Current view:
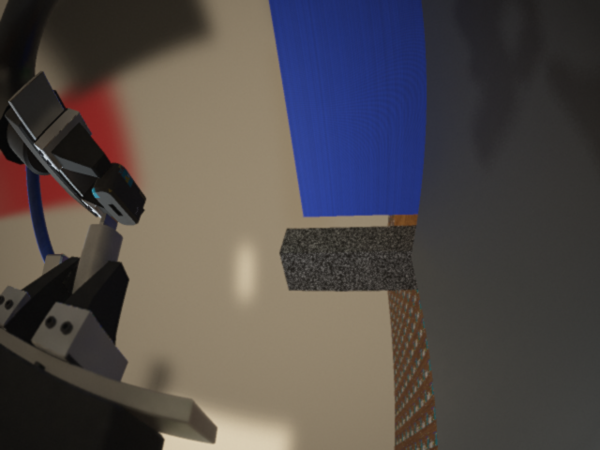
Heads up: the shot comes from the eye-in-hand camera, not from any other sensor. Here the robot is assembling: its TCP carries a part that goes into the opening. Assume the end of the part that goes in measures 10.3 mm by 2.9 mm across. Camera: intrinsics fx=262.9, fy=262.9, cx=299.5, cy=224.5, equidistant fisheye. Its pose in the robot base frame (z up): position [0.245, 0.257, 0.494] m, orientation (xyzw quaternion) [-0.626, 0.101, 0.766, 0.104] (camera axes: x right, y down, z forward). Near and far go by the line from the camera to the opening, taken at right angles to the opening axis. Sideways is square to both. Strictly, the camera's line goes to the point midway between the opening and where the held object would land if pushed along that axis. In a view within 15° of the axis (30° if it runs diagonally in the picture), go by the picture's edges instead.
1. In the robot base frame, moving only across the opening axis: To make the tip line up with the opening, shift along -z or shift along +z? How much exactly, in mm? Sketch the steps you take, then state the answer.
Move right ≈ 1.2 mm, along [-0.82, -0.14, -0.56]
Move to the far side ≈ 5.7 mm, along [-0.53, -0.18, 0.83]
z: 1.2 × -0.56 + 5.7 × 0.83 = 4.1 mm
=> +z, 4.1 mm

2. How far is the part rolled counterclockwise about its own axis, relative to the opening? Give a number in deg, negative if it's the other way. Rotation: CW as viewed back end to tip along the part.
0

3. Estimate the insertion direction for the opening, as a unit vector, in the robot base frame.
[-0.21, 0.97, 0.07]

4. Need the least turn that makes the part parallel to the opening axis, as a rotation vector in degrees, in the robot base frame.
[-1, 0, 2]

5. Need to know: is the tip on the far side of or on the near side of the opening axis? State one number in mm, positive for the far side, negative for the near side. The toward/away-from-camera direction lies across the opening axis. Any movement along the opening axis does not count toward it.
-5.7

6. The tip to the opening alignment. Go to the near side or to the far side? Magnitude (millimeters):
Far side, 5.7 mm

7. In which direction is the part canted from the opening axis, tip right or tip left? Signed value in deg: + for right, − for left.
-2

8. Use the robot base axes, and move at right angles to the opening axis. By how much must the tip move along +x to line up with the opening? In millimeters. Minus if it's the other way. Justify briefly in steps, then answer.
Move right ≈ 1.2 mm, along [-0.82, -0.14, -0.56]
Move to the far side ≈ 5.7 mm, along [-0.53, -0.18, 0.83]
x: 1.2 × -0.82 + 5.7 × -0.53 = -4.0 mm
=> -4.0
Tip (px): (110, 218)
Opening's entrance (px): (115, 210)
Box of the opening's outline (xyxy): [108, 204, 123, 215]
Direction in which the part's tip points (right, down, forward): [-0.02, -0.89, 0.46]
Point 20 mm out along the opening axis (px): (103, 247)
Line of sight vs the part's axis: 68°
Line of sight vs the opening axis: 65°
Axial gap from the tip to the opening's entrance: 7.6 mm
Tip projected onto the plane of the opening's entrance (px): (115, 204)
